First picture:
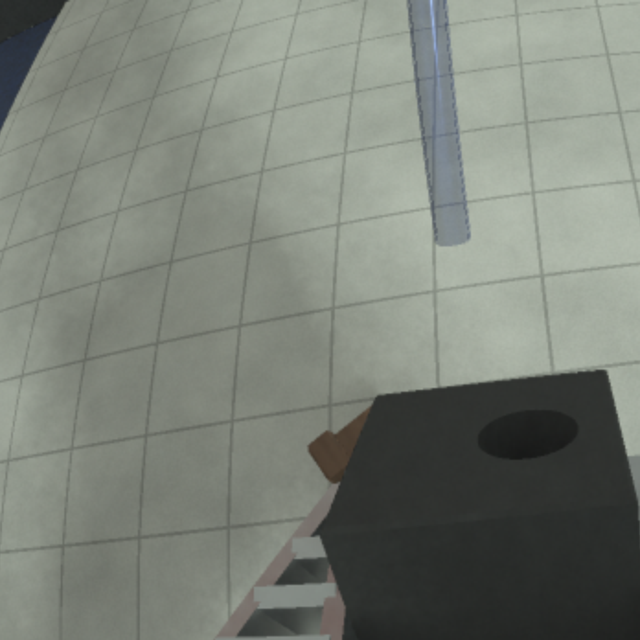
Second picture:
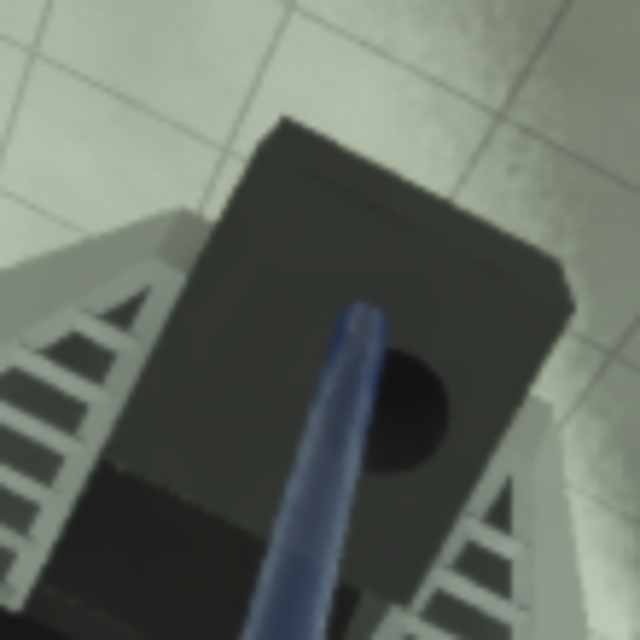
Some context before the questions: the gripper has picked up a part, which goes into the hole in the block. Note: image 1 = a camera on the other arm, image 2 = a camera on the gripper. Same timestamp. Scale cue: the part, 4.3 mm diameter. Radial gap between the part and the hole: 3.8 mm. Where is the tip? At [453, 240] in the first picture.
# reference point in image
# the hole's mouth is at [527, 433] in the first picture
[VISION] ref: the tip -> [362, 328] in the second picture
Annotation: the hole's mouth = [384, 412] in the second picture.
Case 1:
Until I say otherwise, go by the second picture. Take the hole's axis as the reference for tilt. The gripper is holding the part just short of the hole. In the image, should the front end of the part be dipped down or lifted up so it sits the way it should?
down

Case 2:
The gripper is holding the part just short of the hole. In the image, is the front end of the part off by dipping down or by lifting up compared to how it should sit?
up
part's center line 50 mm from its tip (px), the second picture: [306, 543]
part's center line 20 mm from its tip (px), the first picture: [433, 71]
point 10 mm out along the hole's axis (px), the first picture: [516, 353]

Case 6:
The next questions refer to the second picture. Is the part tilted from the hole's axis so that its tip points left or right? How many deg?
right, 2°

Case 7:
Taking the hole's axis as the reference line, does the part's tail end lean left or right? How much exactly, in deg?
left, 2°
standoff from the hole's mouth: 2.14 cm
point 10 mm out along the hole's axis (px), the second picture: [381, 436]

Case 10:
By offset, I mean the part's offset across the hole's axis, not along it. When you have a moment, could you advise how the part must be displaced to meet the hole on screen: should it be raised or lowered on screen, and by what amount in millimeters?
Lowered, 11.5 mm
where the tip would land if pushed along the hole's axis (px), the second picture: [371, 288]
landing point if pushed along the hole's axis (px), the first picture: [478, 403]

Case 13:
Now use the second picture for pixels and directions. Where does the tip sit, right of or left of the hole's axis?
left

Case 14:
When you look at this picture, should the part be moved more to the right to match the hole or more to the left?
right
